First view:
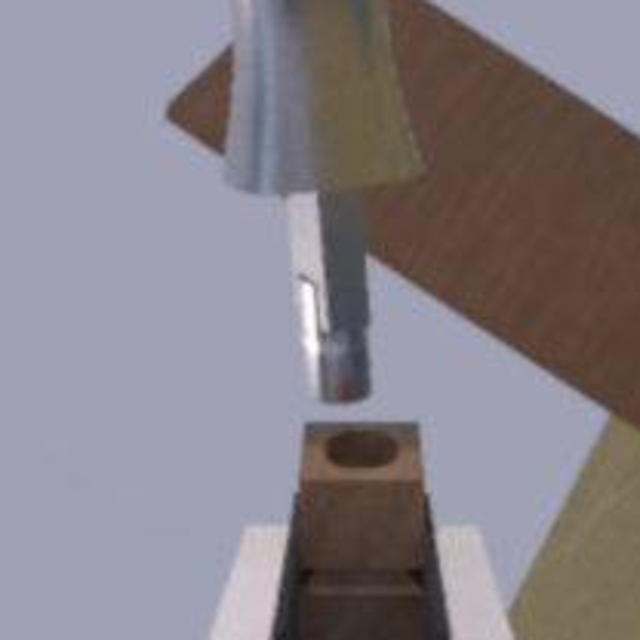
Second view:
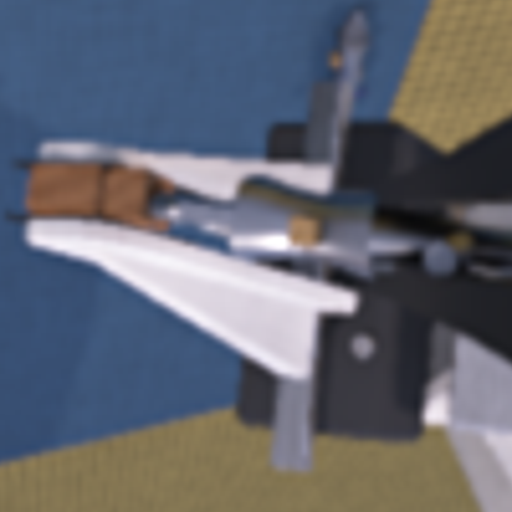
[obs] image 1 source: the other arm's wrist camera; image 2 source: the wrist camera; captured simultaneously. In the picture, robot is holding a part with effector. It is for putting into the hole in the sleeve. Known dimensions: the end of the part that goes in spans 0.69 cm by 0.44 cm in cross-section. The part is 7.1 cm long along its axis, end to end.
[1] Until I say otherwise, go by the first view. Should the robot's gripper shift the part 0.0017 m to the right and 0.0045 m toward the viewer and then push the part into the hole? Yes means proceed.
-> No. Swing the part's back end 4 deg to the right, pivoting on its tip. Roll it 17 deg clockwise, as seen from its back end. Then make that move, and push it straight in.

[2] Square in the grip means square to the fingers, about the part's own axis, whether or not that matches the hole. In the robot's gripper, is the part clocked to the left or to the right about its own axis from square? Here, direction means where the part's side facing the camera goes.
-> Right
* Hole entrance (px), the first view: (361, 449)
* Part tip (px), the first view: (339, 391)
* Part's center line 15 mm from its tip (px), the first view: (322, 199)
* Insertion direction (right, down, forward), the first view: [0.00, 0.99, 0.13]
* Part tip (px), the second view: (161, 204)
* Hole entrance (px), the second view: (158, 199)
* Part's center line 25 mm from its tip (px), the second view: (296, 222)
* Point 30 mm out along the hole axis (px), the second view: (321, 207)
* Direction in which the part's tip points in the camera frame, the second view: [-0.92, -0.13, 0.38]
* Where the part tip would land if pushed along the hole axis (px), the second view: (145, 203)
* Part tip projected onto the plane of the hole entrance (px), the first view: (339, 427)
